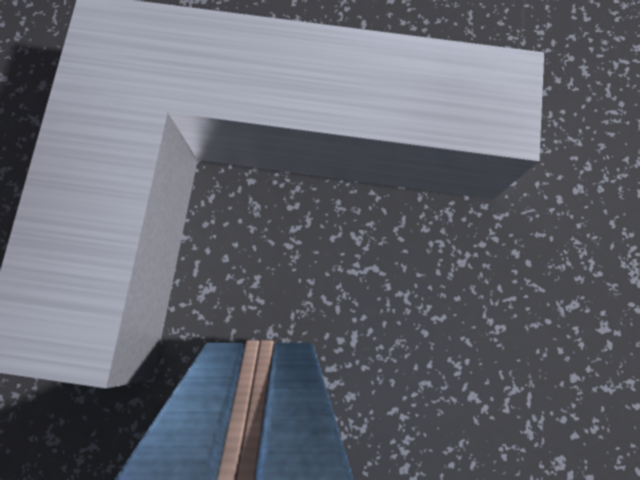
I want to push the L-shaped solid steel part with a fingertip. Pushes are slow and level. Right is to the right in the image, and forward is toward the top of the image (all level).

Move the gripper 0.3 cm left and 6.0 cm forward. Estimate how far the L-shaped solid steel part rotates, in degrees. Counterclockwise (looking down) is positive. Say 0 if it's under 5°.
11

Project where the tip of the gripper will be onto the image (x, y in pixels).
(256, 79)

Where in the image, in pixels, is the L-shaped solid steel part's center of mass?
(235, 152)

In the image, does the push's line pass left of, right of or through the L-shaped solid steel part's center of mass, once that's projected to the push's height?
Right of it
